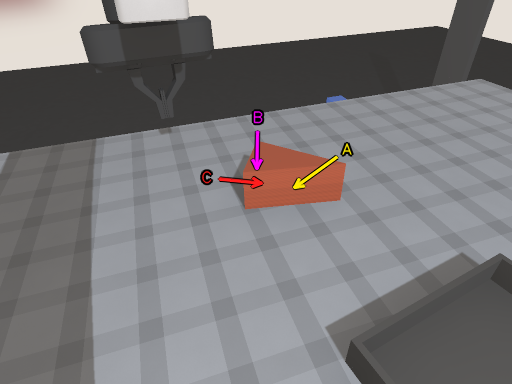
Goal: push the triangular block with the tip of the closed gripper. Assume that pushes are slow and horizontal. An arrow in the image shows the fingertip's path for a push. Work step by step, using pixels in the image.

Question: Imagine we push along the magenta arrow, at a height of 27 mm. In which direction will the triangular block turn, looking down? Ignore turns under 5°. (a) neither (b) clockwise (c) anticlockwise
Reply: Center of mass: (280, 176)
Path: (257, 131) to (256, 168)
Looking along the push, its line passes 22 mm right of the center of mass.
Pushing on the right turns it counterclockwise.
Answer: c
